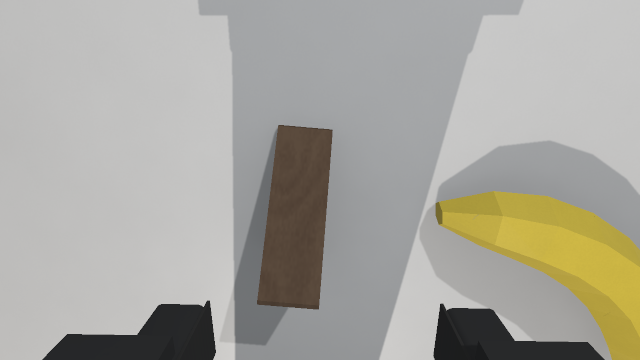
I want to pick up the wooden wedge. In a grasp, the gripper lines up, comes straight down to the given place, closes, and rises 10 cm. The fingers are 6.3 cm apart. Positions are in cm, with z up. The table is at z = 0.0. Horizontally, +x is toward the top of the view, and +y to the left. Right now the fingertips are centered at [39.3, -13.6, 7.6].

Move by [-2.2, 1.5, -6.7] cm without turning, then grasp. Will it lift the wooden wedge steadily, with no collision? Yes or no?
Yes

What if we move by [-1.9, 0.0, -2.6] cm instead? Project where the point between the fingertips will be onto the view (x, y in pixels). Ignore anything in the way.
[324, 319]

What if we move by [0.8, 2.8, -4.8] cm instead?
[256, 228]

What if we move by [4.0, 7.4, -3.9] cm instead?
[121, 156]

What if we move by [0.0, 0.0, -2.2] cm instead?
[324, 281]
